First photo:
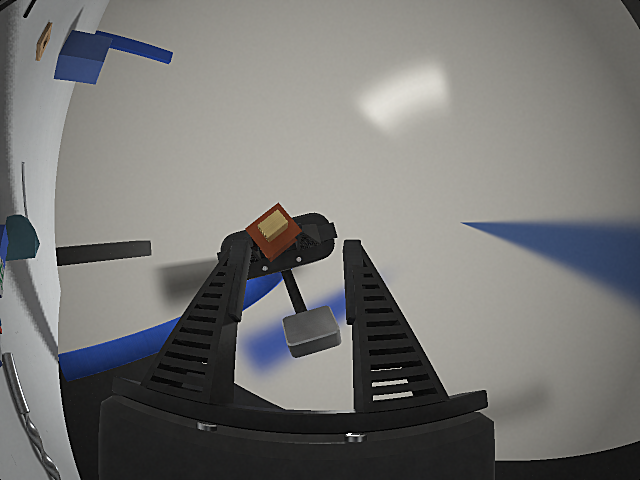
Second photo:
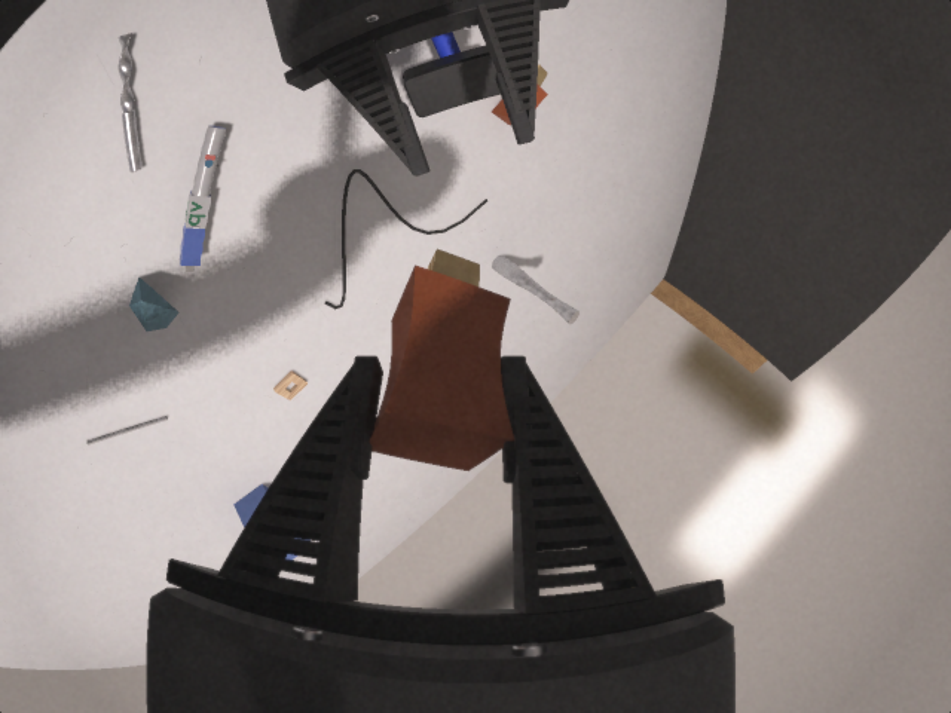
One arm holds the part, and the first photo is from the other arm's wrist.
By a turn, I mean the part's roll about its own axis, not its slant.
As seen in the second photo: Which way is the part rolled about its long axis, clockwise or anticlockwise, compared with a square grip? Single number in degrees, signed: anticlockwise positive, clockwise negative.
-25
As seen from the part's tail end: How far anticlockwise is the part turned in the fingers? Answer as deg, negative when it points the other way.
-25
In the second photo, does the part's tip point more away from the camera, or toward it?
away
